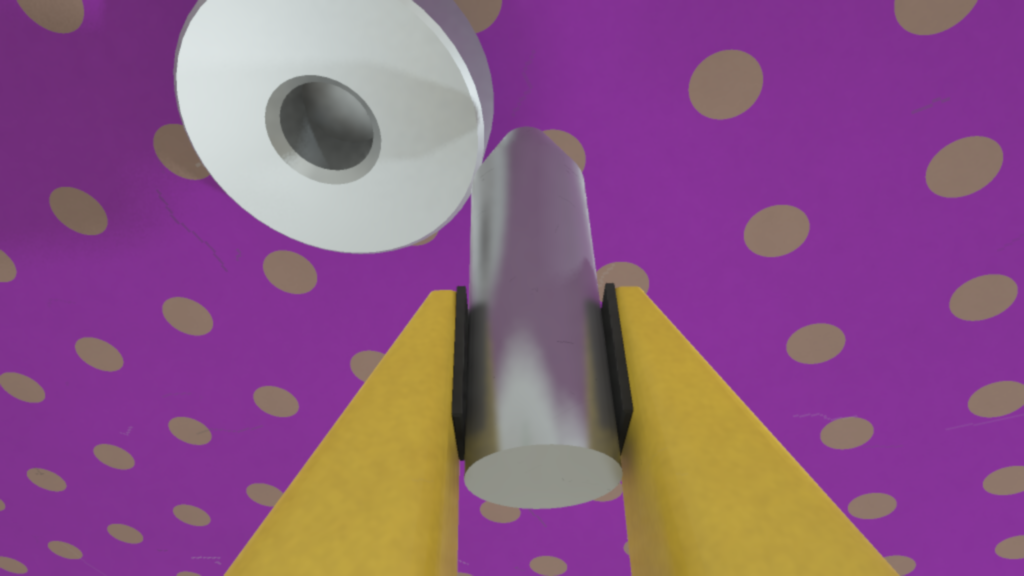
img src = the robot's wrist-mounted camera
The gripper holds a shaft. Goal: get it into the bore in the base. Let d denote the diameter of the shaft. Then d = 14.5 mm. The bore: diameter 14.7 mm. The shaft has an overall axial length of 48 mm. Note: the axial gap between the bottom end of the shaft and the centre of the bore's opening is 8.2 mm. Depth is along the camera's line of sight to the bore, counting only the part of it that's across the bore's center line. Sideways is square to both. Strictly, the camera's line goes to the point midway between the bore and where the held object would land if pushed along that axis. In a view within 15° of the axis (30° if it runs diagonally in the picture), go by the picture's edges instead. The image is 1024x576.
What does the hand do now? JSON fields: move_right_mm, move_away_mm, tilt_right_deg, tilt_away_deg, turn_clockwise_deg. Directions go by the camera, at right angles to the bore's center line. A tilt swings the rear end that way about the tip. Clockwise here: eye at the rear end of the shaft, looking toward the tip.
{"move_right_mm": -26.8, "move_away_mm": 17.4, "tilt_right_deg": -11, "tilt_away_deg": -8, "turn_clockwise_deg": 0}
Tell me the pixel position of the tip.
(525, 146)
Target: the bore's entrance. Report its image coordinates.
(323, 132)
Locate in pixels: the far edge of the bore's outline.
(310, 169)
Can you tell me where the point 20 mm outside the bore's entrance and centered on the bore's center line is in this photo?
(274, 200)
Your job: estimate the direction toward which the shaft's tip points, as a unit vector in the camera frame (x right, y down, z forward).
[-0.02, -0.78, 0.63]
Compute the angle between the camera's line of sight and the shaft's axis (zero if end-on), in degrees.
39 deg
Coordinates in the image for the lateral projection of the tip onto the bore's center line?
(305, 157)
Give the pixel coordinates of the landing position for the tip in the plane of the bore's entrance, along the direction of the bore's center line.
(530, 120)
